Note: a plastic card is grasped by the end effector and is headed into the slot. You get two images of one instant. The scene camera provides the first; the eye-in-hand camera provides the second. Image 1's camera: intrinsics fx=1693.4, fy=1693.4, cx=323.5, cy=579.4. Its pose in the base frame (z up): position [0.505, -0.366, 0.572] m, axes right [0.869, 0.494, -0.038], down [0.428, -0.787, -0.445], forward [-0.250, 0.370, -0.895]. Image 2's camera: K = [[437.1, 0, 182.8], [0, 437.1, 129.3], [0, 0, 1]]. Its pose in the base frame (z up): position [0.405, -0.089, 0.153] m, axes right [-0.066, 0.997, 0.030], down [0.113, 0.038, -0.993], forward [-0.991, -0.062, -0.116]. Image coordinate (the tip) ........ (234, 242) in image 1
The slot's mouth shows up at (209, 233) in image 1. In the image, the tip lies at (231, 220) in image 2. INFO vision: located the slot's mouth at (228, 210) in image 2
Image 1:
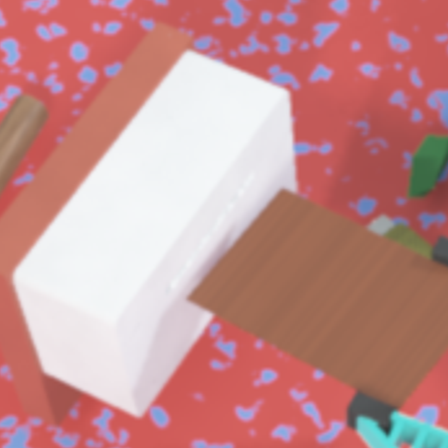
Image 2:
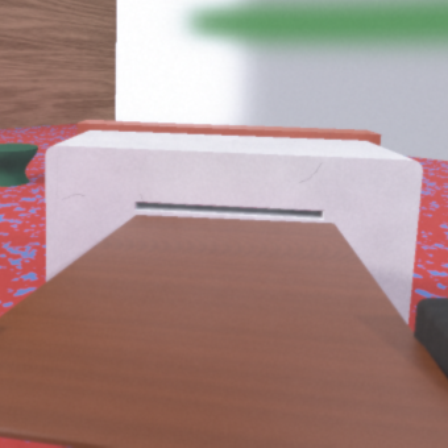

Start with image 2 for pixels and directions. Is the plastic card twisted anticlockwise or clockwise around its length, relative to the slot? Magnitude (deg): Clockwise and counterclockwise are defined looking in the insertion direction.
Anticlockwise, 2°

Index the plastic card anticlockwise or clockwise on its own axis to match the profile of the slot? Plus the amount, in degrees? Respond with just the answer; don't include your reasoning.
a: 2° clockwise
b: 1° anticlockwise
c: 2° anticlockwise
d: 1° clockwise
a

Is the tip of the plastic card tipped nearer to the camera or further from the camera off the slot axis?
Further

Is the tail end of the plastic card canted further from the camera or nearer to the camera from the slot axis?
Nearer

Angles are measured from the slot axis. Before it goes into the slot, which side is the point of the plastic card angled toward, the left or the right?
It's angled toward the right.

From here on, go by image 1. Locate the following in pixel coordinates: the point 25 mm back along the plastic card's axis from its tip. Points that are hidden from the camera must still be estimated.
(293, 272)

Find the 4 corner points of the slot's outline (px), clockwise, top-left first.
(251, 174), (251, 178), (167, 294), (166, 290)

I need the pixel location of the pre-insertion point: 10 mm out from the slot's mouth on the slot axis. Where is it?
(235, 244)

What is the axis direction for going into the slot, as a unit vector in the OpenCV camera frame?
[-0.87, -0.43, 0.25]

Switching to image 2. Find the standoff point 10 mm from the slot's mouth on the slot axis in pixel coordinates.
(229, 221)

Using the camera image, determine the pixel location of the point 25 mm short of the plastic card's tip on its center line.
(223, 245)

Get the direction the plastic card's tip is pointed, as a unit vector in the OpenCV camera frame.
[0.17, -0.02, 0.98]

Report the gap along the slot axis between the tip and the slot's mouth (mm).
9 mm

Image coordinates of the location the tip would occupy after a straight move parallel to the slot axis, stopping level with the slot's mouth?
(229, 210)

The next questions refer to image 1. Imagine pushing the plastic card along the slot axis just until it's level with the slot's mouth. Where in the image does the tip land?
(210, 231)

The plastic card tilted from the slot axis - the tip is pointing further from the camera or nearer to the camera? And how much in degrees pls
Further, 8°

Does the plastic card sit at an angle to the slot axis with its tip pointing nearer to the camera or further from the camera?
Further
